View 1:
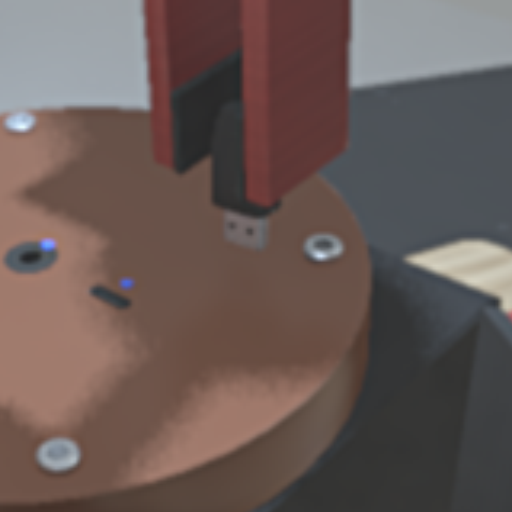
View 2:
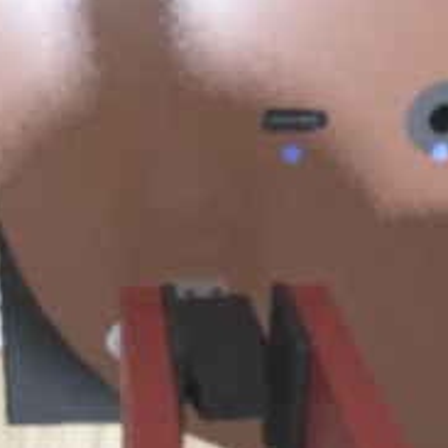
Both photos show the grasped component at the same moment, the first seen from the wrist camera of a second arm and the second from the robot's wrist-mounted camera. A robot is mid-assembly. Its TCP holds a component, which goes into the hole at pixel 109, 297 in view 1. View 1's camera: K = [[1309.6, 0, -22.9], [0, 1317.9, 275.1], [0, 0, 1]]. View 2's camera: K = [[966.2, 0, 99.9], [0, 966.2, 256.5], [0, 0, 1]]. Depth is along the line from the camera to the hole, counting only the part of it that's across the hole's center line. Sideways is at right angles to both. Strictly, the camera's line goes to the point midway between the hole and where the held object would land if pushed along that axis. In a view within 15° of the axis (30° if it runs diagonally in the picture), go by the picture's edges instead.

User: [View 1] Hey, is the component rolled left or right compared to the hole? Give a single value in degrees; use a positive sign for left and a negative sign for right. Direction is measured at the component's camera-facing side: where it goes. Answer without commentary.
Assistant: -1
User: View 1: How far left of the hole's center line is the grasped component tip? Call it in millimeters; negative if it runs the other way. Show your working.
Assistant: Tip at (245, 243), hole at (109, 297)
Gap along the axis ≈ 3.9 mm
Pushed straight in, it lands at (245, 261)
Its miss has a component of 137.9 px right
Scale that way ≈ 5.79 px/mm
Offset = 137.9 / 5.79 = 23.8 mm
So: -23.8
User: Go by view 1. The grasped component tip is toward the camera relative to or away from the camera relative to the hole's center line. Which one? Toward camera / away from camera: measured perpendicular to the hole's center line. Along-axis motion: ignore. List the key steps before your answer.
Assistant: View 1: tip at (245, 243), hole at (109, 297)
View 2: tip at (198, 286), hole at (294, 120)
Let g be the gap along the axis, d the offset away from view 1's camera, and s the offset to the right in view 1
s ≈ 23.8 mm
In view 1 it looks 6.9 mm out along the axis: 0.8 g + 0.6 d - 0.04 s = 6.9
In view 2 it looks 11.1 mm out along the axis: 0.33 g + 0.94 d + 0.1 s = 11.1
Solving: g = 3.9 mm, d = 7.9 mm
So: Away
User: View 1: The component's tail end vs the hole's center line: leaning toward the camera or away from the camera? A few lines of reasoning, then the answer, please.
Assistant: If it were straight, the component would be seen about 55° from end-on
It's seen about 64° from end-on
Its tail end leans 64 - 55 = 9° away from the camera, so its tip points toward the camera
So: Away
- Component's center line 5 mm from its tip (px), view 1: (245, 217)
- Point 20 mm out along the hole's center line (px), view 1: (100, 200)
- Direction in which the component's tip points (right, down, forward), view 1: [0.09, 0.88, 0.46]
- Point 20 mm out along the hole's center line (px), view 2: (327, 169)
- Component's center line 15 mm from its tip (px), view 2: (219, 352)
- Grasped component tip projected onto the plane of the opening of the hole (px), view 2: (195, 274)
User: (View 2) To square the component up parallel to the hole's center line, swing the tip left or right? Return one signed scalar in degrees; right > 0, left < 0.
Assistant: 1
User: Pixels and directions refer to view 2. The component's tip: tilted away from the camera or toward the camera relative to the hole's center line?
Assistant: Toward
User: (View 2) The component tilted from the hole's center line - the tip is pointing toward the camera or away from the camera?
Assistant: Toward
